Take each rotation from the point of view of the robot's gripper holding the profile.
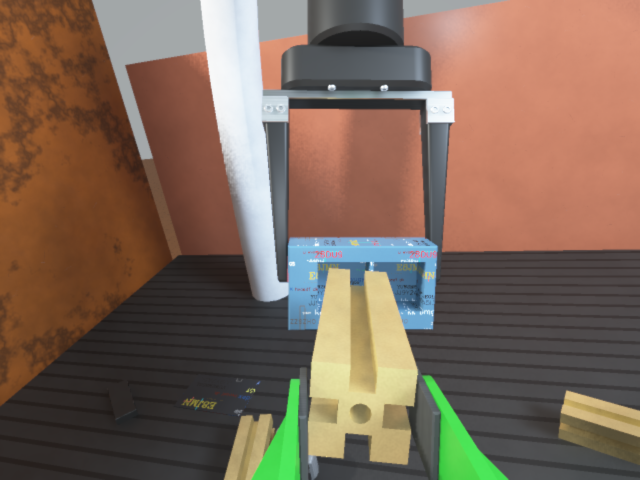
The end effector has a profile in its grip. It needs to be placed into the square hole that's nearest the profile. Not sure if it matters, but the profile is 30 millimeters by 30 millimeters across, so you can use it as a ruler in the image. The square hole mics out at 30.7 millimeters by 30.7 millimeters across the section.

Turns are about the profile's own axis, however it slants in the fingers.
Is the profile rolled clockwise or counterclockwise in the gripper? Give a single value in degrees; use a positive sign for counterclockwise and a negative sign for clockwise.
-5
